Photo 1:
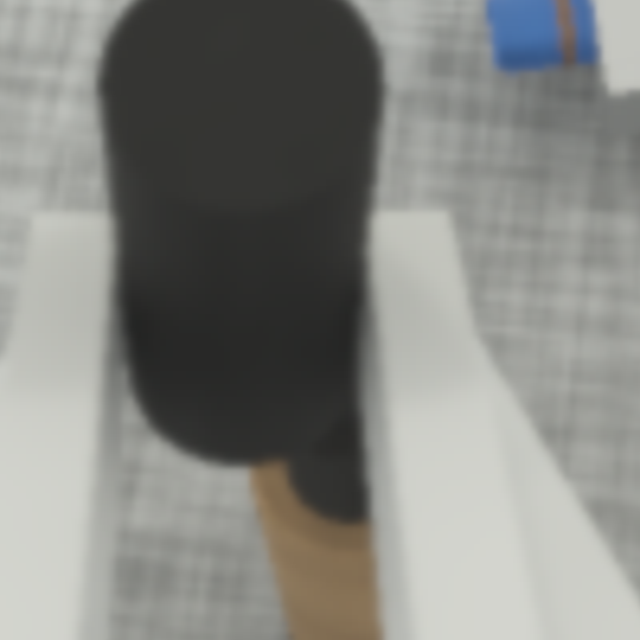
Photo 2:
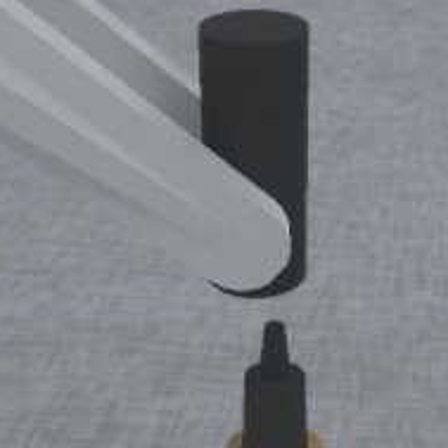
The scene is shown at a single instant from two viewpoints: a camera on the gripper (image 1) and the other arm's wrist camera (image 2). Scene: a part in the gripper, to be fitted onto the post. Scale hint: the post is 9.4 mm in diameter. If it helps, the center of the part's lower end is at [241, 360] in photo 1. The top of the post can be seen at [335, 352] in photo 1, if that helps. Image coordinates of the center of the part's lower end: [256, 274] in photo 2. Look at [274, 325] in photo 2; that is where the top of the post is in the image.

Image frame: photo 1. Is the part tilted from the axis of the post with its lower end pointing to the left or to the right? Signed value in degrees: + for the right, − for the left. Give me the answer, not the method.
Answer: -5
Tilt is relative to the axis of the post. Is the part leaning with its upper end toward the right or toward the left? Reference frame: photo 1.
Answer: Its upper end is leaning toward the right.
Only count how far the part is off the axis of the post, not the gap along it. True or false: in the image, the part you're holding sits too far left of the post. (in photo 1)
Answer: True
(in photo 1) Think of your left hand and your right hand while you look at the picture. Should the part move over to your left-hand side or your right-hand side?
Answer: It should move over to the right-hand side.
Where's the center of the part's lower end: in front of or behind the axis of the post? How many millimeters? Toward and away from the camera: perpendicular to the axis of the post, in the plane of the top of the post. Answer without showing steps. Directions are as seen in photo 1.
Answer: in front, 1.5 mm
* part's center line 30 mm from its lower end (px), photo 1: [241, 133]
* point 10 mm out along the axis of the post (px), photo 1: [324, 287]
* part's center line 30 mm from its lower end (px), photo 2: [254, 68]
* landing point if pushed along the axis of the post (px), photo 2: [256, 307]
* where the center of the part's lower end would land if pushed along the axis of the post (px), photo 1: [249, 392]
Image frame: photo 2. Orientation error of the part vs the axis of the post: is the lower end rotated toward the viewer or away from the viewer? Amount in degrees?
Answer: away, 5°
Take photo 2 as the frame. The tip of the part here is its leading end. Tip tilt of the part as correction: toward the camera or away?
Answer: As correction, the tip should be tilted 5° toward the camera.
